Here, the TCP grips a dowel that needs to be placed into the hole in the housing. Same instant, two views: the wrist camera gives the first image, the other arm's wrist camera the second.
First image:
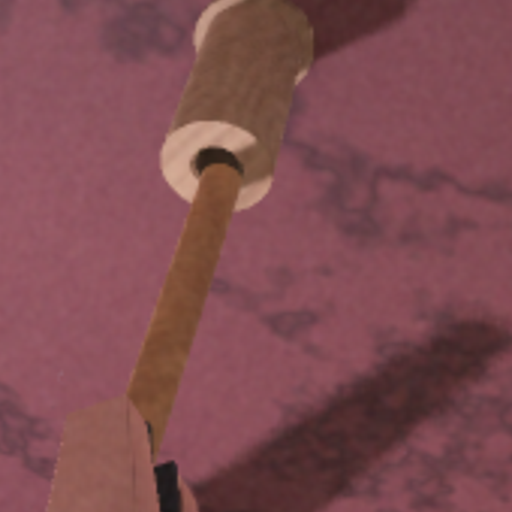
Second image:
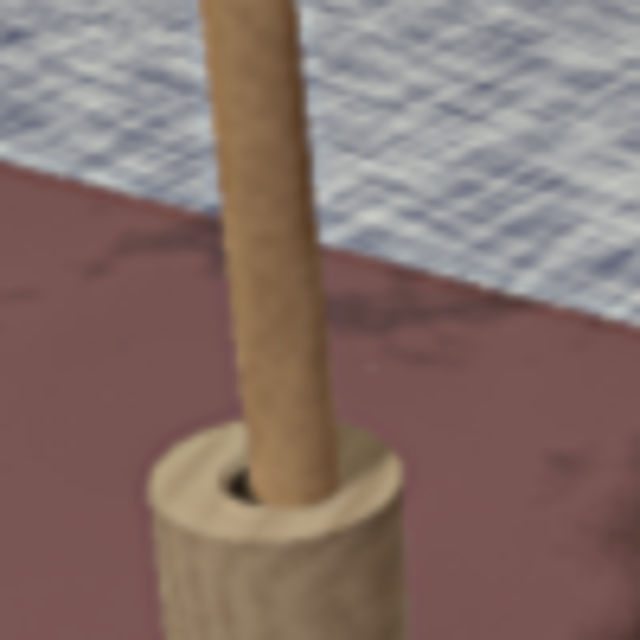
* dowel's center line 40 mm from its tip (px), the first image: (159, 367)
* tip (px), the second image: (297, 485)
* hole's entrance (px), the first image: (216, 167)
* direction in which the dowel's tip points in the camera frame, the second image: [-0.02, 0.85, 0.52]
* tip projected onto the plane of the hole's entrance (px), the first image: (222, 178)

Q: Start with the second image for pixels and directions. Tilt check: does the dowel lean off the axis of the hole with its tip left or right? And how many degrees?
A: right, 1°

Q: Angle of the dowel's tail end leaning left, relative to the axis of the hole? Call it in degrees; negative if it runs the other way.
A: 1

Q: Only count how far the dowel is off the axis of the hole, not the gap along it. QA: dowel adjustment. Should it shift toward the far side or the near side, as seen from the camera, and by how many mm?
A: Far side, 1.8 mm

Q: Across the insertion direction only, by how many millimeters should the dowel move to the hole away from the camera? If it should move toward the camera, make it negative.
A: +1.8 mm
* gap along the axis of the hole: 0.2 mm
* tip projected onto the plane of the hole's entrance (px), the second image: (297, 488)
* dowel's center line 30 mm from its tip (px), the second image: (258, 96)
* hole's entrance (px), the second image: (276, 477)
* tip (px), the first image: (221, 179)
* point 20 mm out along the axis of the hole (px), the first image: (190, 252)
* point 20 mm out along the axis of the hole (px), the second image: (256, 223)

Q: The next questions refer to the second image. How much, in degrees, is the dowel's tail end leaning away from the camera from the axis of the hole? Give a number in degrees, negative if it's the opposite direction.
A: -1

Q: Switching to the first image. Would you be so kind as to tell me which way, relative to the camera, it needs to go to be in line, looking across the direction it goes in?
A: Toward the camera
